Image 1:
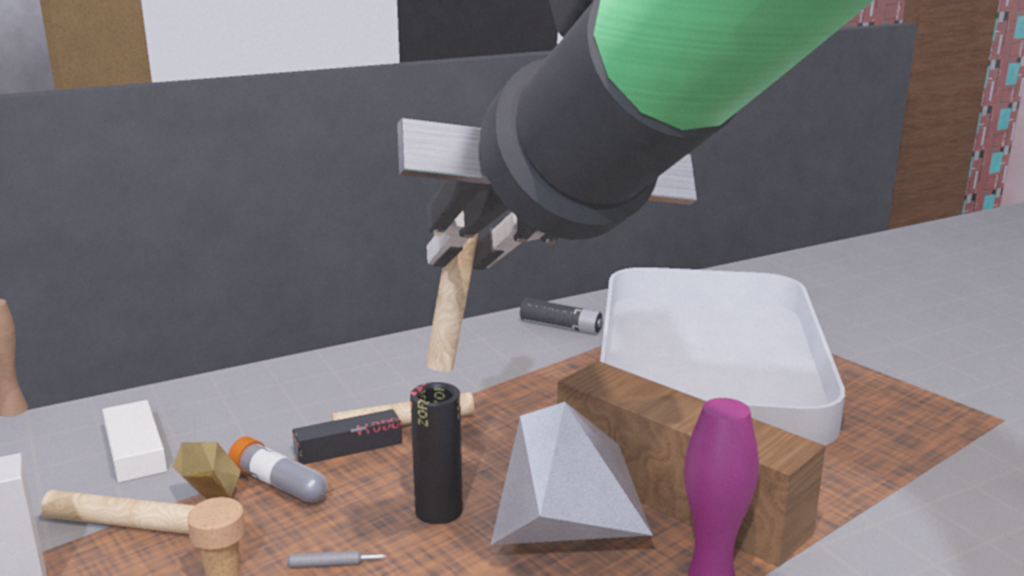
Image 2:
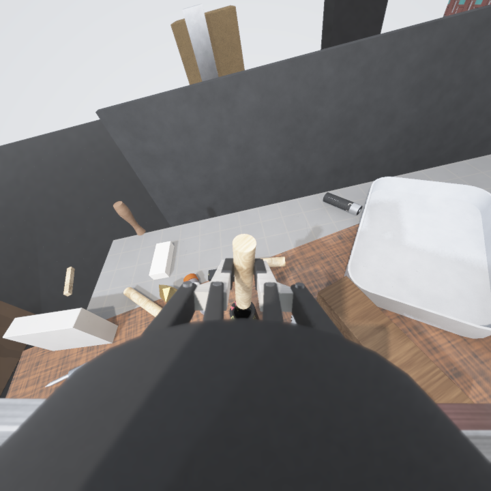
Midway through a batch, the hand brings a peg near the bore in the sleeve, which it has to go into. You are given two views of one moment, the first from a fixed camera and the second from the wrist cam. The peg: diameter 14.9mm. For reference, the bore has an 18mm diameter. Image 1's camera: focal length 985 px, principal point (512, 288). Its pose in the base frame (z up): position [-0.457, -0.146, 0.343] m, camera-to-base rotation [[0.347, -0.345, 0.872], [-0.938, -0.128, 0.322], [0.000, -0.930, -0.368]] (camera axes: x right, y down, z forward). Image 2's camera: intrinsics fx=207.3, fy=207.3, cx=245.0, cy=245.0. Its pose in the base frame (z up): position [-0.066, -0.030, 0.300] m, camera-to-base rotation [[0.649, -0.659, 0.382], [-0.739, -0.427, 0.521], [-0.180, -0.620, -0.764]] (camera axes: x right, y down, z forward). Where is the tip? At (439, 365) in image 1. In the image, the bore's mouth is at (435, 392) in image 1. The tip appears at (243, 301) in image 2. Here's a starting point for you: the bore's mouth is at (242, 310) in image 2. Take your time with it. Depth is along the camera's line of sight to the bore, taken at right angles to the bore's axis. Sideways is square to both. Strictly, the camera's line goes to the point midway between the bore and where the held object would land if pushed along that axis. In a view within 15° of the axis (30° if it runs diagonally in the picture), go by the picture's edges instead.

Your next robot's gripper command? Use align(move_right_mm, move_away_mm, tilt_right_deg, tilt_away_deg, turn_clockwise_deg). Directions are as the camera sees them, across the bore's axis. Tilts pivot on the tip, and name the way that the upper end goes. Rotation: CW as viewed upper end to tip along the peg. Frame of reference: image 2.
align(-5.0, -1.4, -10, 5, 0)

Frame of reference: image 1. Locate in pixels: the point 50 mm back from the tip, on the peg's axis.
(455, 277)

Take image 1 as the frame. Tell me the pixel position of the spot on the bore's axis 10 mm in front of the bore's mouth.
(434, 376)

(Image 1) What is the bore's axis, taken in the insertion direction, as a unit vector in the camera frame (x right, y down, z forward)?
[0.00, 0.93, 0.37]

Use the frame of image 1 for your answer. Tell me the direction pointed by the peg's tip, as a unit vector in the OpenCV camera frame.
[-0.19, 0.93, 0.31]

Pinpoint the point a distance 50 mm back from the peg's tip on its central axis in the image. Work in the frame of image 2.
(243, 275)

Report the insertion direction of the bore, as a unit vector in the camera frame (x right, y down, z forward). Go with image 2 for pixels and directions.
[0.18, 0.62, 0.76]

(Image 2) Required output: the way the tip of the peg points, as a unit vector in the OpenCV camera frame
[-0.01, 0.62, 0.78]

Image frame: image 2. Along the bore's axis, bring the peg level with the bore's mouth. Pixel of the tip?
(246, 307)

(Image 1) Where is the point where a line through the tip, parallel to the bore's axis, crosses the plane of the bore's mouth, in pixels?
(440, 388)
